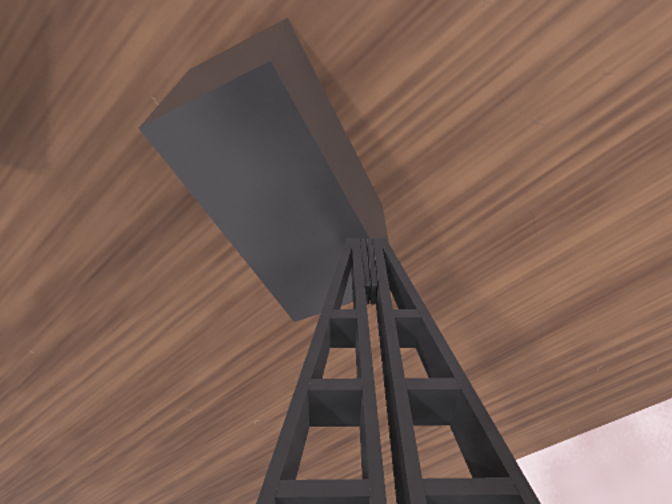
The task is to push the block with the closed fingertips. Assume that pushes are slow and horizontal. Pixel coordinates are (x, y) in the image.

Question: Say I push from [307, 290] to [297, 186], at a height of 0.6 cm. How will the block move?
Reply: It slides along with almost no turn.
